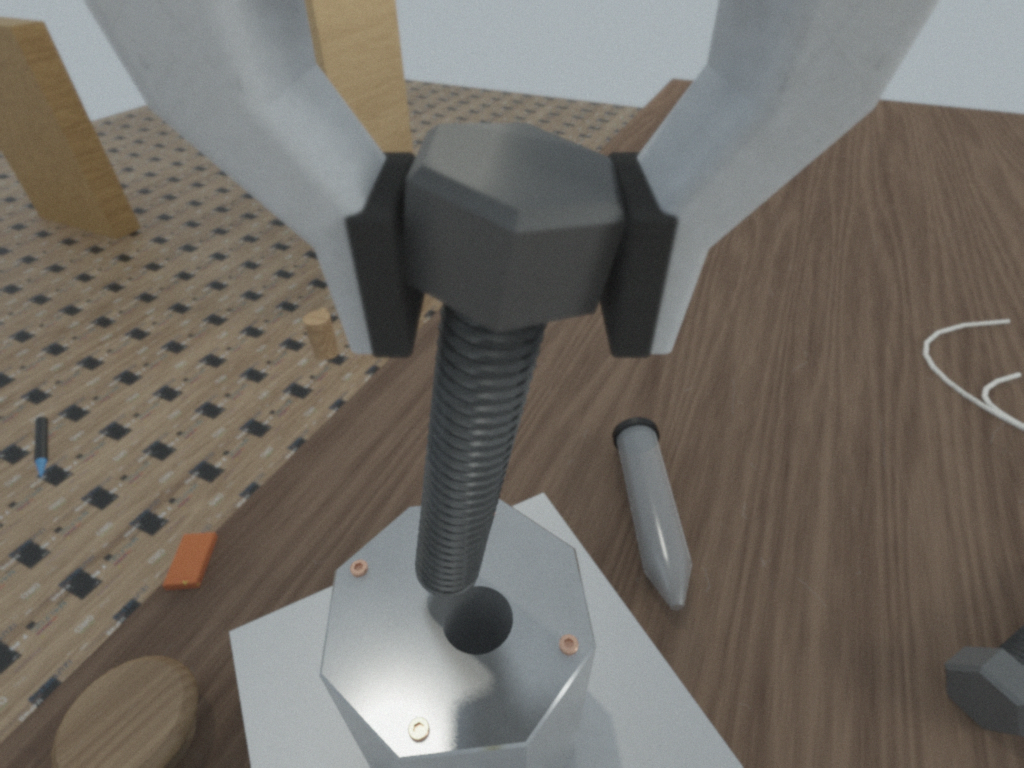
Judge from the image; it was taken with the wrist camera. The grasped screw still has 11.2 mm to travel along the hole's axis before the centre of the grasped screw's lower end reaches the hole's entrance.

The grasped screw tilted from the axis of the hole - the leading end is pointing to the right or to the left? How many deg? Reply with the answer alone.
9° left
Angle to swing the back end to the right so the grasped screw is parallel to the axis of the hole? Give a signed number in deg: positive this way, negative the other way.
-9
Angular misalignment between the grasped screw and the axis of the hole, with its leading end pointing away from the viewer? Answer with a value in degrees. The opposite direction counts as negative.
5
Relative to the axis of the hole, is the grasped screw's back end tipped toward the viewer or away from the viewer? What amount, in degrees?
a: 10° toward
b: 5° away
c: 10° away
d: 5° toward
d
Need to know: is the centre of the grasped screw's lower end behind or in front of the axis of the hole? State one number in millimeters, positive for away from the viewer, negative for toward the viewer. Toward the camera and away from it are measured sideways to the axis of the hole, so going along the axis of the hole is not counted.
12
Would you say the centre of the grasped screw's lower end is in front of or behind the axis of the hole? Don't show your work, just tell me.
Behind
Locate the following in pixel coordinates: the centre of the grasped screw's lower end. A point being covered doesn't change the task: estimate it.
(446, 567)
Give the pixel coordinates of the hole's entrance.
(477, 618)
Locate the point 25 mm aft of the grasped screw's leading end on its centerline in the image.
(455, 523)
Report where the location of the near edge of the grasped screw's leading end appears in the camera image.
(449, 596)
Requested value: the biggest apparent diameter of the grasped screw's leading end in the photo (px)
60
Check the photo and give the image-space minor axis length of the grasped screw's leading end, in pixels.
55
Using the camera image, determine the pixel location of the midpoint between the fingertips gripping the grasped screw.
(511, 314)
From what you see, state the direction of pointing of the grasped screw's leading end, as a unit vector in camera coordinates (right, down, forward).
[-0.17, 0.70, 0.69]
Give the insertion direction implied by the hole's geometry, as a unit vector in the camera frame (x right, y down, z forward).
[0.00, 0.75, 0.66]
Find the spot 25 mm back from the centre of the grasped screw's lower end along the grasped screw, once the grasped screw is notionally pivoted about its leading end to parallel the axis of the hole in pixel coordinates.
(439, 518)
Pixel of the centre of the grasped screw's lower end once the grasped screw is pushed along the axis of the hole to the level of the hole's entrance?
(449, 587)
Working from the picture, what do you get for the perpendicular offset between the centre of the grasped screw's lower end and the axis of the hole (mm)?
14
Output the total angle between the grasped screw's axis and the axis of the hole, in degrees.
10
